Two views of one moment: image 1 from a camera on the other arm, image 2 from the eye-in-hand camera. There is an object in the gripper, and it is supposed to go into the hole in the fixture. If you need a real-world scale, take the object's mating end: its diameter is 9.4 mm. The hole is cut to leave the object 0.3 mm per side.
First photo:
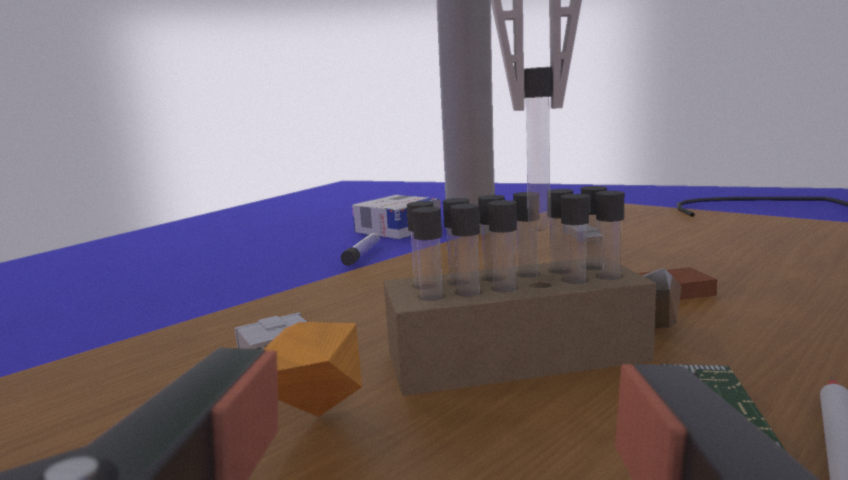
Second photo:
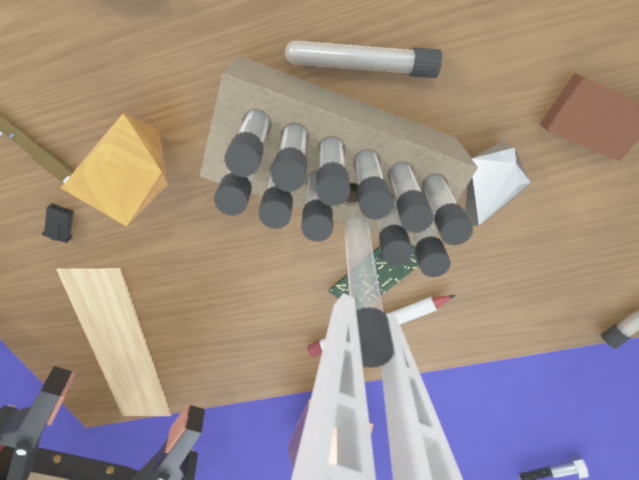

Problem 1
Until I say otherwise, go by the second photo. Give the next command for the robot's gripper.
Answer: It's lined up and straight, so guide it straight in.
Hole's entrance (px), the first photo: (540,283)
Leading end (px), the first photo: (539,230)
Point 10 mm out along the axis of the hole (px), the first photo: (539,261)
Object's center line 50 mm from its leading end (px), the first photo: (537,110)
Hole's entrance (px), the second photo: (352,194)
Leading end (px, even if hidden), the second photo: (355,222)
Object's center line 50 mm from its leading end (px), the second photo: (366,309)
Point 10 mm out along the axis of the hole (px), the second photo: (353,205)
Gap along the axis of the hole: 24 mm
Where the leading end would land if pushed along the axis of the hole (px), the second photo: (352,194)
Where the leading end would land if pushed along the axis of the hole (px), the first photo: (540,283)
